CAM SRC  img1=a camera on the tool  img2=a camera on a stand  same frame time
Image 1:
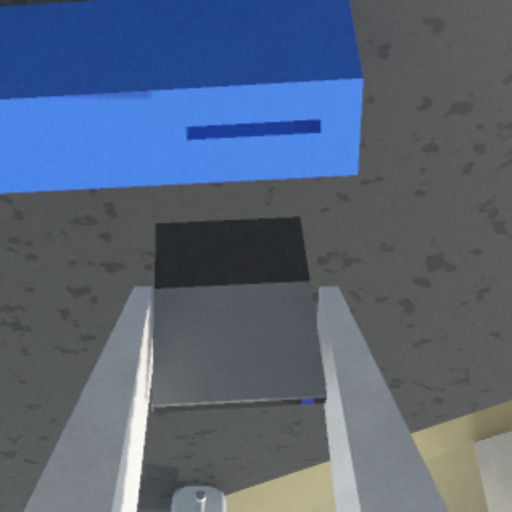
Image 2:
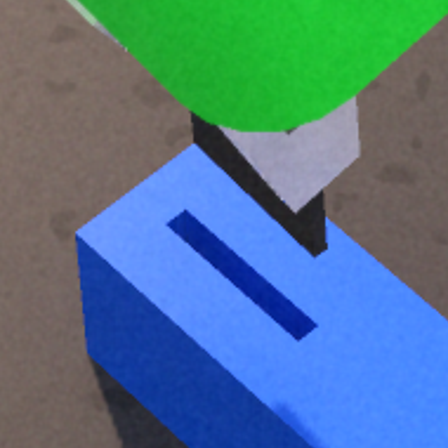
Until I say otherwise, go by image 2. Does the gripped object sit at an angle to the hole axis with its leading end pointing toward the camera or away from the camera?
toward

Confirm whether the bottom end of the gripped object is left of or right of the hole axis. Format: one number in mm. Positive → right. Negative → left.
2.6

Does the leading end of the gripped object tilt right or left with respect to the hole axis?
right

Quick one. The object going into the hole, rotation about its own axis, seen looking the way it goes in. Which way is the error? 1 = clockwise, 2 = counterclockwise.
1

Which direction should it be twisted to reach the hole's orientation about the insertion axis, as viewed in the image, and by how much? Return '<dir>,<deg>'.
counterclockwise,4

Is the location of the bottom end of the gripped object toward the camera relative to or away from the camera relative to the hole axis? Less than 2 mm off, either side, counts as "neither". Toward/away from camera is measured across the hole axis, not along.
toward

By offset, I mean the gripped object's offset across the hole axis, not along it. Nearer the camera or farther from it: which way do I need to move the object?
Farther from it.
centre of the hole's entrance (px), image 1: [253, 129]
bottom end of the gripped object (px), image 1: [228, 223]
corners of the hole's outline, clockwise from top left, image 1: [184, 126], [321, 119], [321, 132], [186, 140]
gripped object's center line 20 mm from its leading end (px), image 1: [235, 328]
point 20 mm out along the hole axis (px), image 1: [255, 213]
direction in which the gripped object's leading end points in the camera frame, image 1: [-0.06, -0.71, 0.70]
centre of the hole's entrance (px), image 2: [241, 274]
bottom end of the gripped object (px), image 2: [259, 196]
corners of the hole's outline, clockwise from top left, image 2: [165, 224], [185, 209], [318, 325], [298, 341]
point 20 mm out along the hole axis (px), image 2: [238, 183]
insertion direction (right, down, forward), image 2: [-0.01, 0.66, 0.76]
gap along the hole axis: 22.3 mm
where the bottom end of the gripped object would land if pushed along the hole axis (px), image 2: [261, 297]
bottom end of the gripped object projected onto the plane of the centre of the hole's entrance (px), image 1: [229, 129]
